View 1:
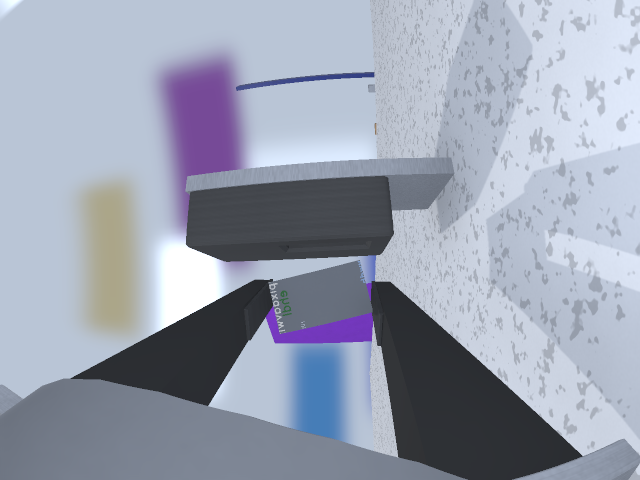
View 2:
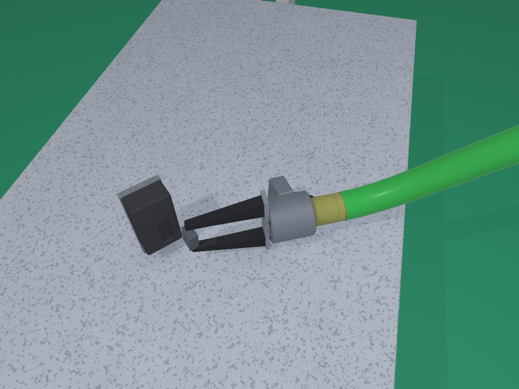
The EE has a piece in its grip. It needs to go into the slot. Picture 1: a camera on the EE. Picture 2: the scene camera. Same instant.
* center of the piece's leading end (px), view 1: x=315, y=273
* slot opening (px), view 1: x=325, y=247
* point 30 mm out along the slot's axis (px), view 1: x=328, y=305
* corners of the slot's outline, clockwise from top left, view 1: x=282, y=246, x=367, y=242, x=365, y=248, x=288, y=251
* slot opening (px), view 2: x=166, y=232
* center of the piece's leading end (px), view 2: x=186, y=230
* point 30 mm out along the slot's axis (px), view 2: x=176, y=247
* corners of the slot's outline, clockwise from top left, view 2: x=158, y=226, x=168, y=220, x=174, y=237, x=164, y=242
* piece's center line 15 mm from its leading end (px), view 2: x=191, y=239
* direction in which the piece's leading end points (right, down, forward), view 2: [-0.55, -0.76, 0.34]
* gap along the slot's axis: 15.9 mm
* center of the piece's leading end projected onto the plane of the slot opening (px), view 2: x=180, y=222
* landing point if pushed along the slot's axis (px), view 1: x=314, y=237
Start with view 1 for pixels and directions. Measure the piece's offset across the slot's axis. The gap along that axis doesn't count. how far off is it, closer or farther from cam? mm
closer, 22.6 mm
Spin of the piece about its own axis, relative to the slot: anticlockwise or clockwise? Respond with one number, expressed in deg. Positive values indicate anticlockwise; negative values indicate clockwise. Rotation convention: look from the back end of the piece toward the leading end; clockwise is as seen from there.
0
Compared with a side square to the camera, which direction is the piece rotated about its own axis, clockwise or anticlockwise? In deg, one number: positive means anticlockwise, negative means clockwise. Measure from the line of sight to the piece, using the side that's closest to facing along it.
+4
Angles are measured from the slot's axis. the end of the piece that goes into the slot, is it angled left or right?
left
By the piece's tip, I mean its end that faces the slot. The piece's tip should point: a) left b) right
b
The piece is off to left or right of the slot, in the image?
Left
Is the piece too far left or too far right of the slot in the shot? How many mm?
Left, 5.5 mm
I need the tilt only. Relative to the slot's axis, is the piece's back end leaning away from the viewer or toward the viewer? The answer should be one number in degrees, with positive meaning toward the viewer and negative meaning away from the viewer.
+1
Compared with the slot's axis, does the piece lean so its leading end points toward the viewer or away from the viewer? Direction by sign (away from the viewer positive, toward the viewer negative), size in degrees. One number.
+1
